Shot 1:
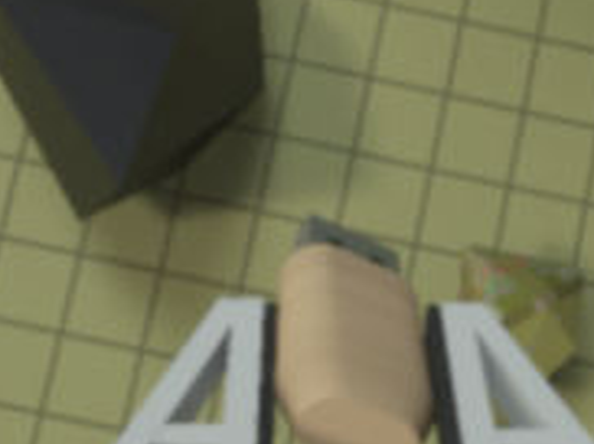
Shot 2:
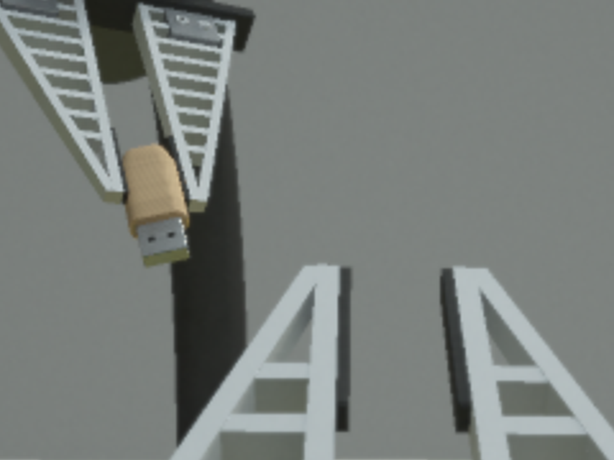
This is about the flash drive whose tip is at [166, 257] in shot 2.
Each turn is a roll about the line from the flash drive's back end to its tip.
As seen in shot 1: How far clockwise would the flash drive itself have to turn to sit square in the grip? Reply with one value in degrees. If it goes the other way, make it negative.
-25
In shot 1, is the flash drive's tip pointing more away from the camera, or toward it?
away
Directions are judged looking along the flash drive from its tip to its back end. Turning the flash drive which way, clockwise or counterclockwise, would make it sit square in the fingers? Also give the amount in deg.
clockwise, 25°
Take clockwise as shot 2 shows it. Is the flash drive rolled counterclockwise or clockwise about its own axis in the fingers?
counterclockwise
